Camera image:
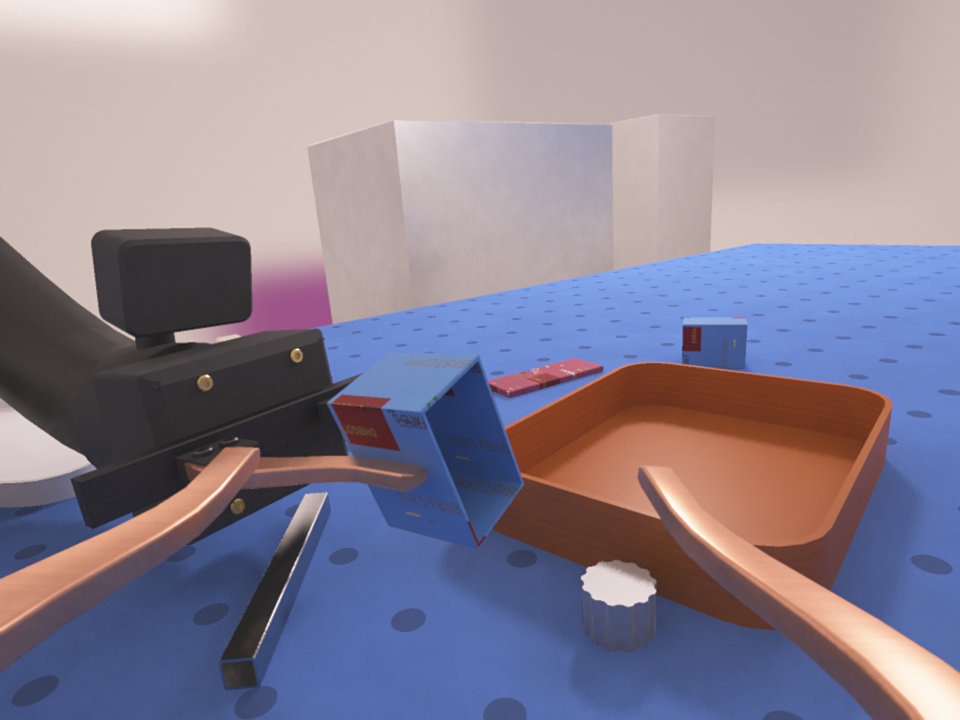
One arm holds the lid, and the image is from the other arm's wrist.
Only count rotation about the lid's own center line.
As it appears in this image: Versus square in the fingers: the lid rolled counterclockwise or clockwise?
counterclockwise
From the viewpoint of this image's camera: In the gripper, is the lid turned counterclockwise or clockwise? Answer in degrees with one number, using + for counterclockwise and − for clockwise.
17
